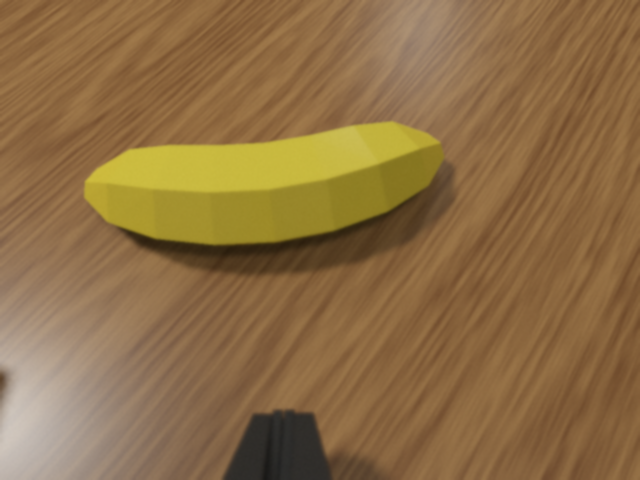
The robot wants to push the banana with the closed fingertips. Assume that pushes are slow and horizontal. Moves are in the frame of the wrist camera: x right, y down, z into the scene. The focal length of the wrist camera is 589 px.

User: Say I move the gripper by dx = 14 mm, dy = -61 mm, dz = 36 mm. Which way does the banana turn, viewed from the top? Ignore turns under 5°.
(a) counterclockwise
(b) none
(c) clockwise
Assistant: a

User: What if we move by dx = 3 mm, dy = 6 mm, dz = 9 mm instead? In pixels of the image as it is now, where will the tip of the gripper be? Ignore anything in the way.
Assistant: [302, 457]
